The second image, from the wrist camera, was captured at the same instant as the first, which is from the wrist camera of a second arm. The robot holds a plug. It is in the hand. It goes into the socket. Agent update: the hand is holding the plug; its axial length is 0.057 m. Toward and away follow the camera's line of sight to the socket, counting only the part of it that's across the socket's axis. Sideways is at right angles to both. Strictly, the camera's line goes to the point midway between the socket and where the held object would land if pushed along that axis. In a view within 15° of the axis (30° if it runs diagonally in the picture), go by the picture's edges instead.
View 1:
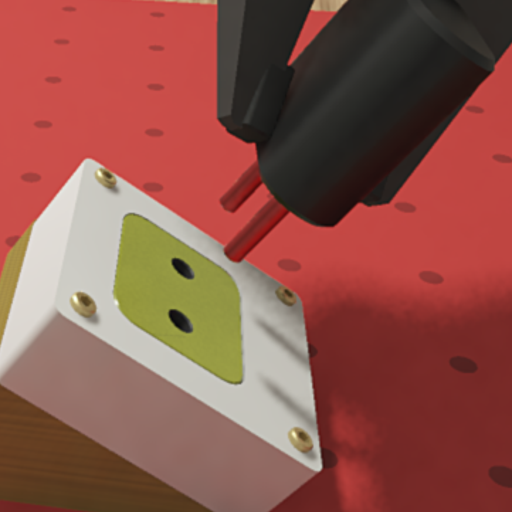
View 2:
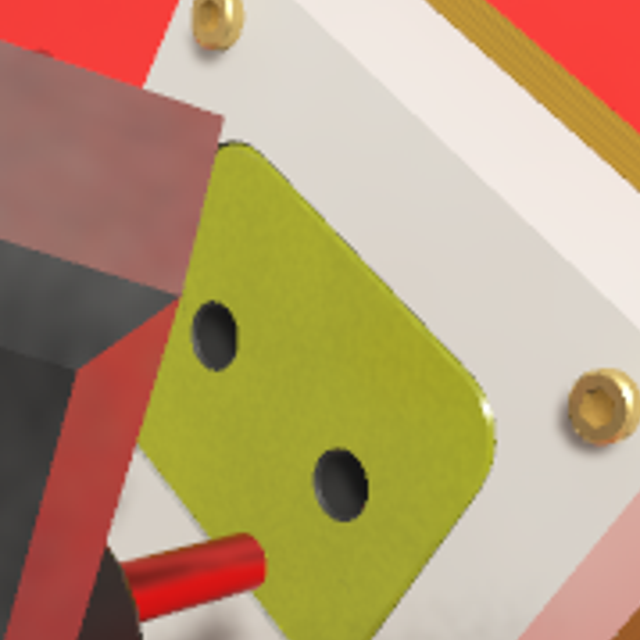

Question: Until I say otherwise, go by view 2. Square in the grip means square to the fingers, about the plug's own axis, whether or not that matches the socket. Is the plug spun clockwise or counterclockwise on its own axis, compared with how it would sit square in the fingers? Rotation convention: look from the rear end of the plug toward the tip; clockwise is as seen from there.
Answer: Clockwise

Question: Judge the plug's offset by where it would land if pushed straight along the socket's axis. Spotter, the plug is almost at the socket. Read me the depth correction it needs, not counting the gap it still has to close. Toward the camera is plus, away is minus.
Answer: -4 mm

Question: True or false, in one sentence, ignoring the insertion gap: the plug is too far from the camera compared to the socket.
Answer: False, it is not too far from the camera.

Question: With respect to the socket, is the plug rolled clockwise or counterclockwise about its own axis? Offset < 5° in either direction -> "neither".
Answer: neither

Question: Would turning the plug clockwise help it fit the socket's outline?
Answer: Yes.

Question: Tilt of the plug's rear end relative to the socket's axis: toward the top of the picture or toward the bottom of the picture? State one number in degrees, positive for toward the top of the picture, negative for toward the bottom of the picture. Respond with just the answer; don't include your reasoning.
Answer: -1

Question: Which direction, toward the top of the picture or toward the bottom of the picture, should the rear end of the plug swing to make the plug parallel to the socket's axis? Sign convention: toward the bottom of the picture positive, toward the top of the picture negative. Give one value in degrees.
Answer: -1
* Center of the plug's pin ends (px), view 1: (228, 230)
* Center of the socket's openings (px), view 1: (181, 293)
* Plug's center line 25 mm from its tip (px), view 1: (313, 141)
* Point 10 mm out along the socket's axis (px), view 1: (212, 261)
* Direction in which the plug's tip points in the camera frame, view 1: [-0.53, 0.66, 0.53]
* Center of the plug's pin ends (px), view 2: (177, 474)
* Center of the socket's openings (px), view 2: (275, 408)
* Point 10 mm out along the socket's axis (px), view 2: (187, 419)
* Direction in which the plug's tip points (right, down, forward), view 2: [0.68, -0.17, 0.72]
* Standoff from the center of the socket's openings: 15 mm
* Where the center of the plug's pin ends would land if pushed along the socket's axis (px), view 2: (312, 451)
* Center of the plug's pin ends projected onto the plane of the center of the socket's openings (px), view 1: (182, 279)
